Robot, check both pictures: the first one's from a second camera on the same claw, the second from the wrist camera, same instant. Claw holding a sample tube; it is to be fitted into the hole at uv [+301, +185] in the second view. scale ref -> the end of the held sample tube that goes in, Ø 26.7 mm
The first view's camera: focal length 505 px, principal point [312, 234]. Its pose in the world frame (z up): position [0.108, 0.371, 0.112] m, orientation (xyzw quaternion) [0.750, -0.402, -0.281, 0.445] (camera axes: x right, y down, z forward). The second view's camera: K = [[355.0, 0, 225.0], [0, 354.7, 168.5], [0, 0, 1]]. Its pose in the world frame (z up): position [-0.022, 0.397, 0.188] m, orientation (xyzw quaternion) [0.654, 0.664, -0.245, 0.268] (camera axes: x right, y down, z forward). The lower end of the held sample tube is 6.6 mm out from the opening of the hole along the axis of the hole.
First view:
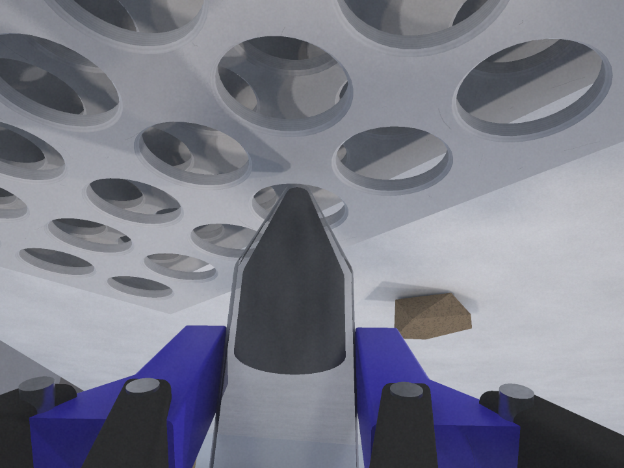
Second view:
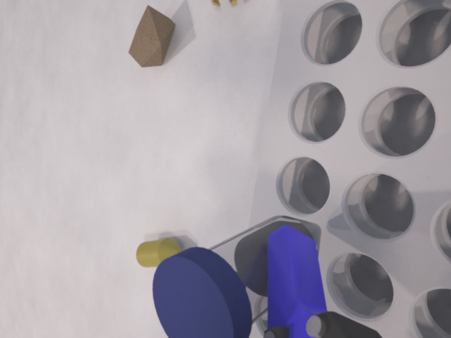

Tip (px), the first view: [297, 192]
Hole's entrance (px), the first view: [298, 210]
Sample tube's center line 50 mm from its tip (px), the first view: [288, 390]
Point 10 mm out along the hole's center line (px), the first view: [295, 241]
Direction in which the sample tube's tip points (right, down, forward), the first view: [0.02, -0.82, 0.57]
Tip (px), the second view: [314, 230]
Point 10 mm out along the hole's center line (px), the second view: [290, 187]
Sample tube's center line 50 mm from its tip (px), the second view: [247, 273]
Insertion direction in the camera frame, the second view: [0.68, -0.03, 0.74]
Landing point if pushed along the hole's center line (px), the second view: [321, 228]
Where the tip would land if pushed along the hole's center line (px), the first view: [299, 170]
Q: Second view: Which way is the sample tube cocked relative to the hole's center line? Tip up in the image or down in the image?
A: Up
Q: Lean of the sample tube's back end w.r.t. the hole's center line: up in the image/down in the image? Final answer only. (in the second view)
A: Down
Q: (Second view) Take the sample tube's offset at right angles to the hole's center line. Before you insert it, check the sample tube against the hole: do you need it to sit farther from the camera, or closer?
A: Farther
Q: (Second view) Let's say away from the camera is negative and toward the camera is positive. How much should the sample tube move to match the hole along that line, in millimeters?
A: -4.8 mm
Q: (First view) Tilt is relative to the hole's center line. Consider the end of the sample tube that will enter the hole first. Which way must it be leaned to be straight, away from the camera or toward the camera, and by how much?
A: Toward the camera, 8°
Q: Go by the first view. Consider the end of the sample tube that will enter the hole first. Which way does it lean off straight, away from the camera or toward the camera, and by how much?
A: Away from the camera, 8°
